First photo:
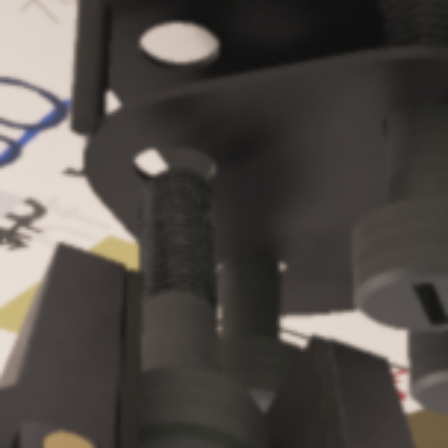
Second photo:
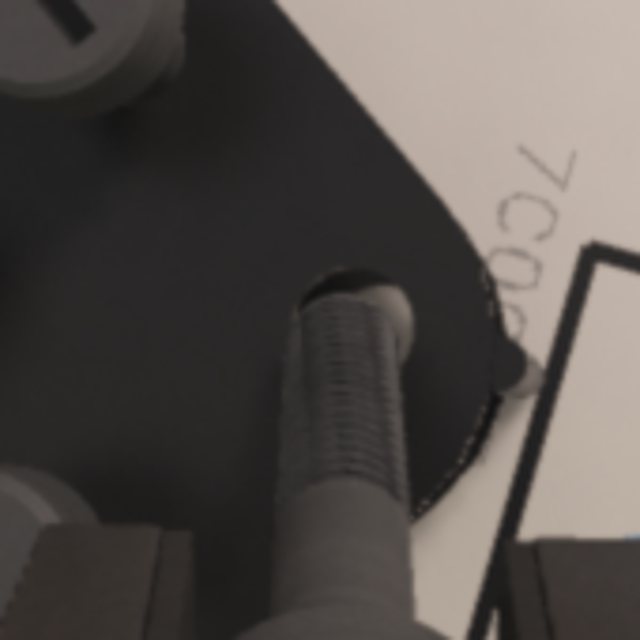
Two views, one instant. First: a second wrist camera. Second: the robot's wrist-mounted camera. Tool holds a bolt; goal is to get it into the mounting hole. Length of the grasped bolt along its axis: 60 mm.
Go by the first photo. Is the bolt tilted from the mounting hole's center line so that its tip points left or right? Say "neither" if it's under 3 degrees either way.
neither
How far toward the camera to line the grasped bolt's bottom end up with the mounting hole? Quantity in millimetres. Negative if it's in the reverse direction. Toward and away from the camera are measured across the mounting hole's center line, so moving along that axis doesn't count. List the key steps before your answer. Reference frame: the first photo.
Tip at (177, 198), mounting hole at (175, 168)
Gap along the axis ≈ 5.4 mm
Pushed straight in, it lands at (178, 162)
Its miss has a component of 5.5 px toward the camera
Scale that way ≈ 3.7 px/mm
Offset = 5.5 / 3.7 = 1.5 mm
Final answer: -1.5
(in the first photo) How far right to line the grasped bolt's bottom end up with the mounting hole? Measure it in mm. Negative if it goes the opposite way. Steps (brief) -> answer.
Tip at (177, 198), mounting hole at (175, 168)
Gap along the axis ≈ 5.4 mm
Pushed straight in, it lands at (178, 162)
Its miss has a component of 3.1 px right
Scale that way ≈ 7.32 px/mm
Offset = 3.1 / 7.32 = 0.4 mm
Final answer: -0.4
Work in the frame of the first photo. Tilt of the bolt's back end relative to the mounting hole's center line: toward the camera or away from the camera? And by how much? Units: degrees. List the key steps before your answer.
If it were straight, the bolt would be seen about 62° from end-on
It's seen about 30° from end-on
Its back end leans 62 - 30 = 32° toward the camera, so its tip points away from the camera
Final answer: Toward, 32 degrees
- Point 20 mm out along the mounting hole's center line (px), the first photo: (170, 301)
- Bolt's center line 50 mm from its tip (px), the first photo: (177, 437)
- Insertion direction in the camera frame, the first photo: [0.03, -0.94, 0.33]
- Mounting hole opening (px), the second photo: (351, 328)
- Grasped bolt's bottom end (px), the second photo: (342, 342)
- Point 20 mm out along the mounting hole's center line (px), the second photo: (312, 312)
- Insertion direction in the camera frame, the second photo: [0.16, 0.14, 0.98]
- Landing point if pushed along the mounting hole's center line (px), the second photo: (352, 345)
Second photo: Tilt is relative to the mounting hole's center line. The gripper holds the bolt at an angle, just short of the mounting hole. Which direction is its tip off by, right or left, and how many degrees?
Left, 8 degrees
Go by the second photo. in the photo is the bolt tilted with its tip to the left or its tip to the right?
left
